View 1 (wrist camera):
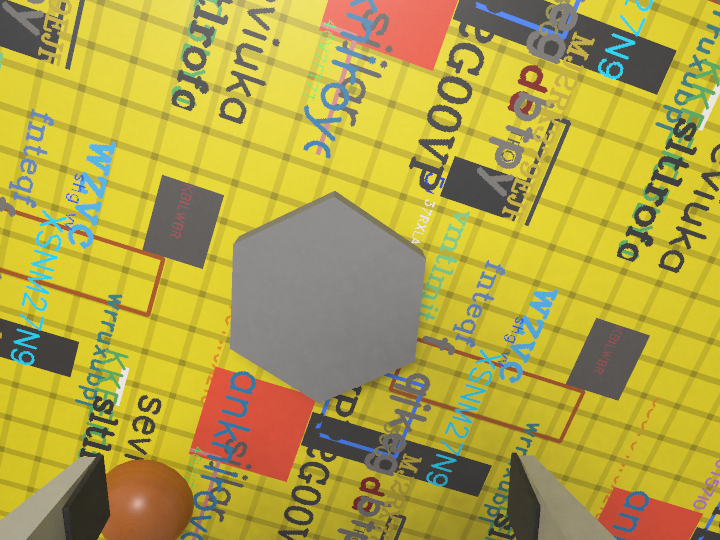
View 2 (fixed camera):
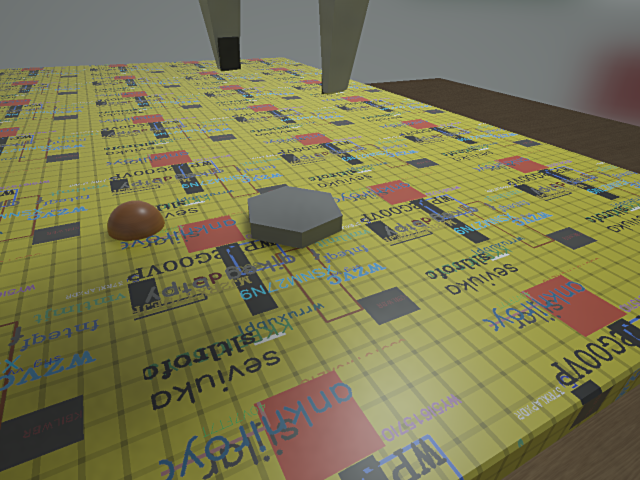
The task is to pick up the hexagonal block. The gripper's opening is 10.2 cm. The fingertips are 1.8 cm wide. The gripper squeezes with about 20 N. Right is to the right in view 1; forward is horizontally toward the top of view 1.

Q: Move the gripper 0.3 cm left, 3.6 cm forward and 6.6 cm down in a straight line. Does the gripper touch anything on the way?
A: No.
